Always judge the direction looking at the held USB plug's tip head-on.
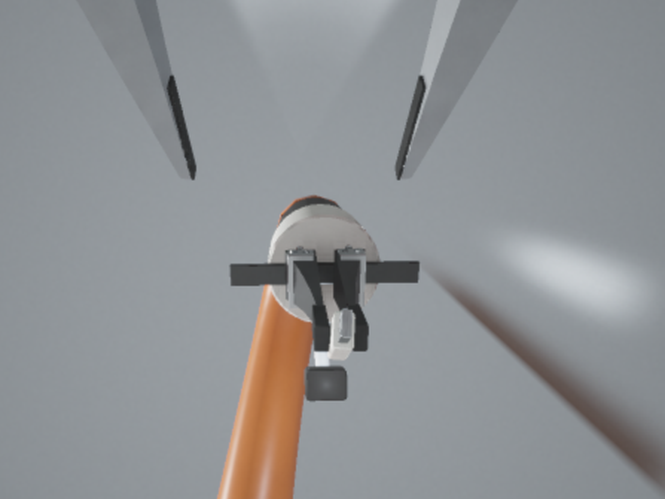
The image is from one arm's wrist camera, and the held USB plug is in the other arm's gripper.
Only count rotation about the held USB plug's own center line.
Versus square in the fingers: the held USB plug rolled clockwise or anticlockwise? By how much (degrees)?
Clockwise, 6°
